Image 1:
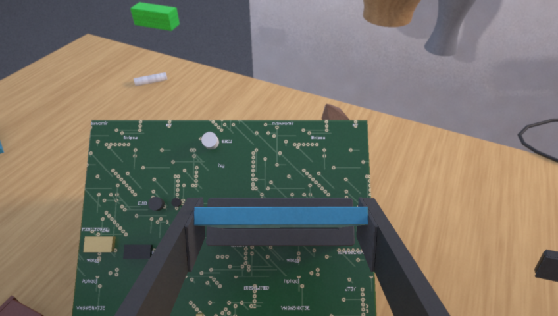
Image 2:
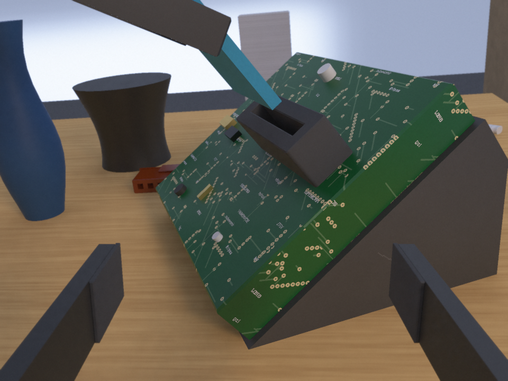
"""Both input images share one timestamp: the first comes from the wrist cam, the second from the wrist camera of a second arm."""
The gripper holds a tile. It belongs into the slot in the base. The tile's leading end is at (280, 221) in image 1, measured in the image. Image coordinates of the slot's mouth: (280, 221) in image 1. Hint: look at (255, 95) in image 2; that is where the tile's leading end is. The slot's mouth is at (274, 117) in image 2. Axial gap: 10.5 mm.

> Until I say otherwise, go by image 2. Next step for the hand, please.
It's lined up and straight, so push it straight in.
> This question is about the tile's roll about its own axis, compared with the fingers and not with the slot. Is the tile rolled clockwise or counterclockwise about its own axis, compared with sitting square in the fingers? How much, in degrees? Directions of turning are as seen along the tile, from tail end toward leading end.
0°
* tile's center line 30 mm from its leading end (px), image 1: (280, 217)
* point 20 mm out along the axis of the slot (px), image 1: (280, 219)
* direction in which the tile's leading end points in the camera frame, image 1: [0.00, 0.20, 0.98]
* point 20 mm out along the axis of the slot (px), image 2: (239, 74)
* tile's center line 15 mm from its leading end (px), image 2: (228, 62)
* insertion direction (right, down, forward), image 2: [0.61, 0.64, 0.46]
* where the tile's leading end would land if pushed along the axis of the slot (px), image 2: (273, 117)
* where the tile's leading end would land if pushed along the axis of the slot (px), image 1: (280, 222)
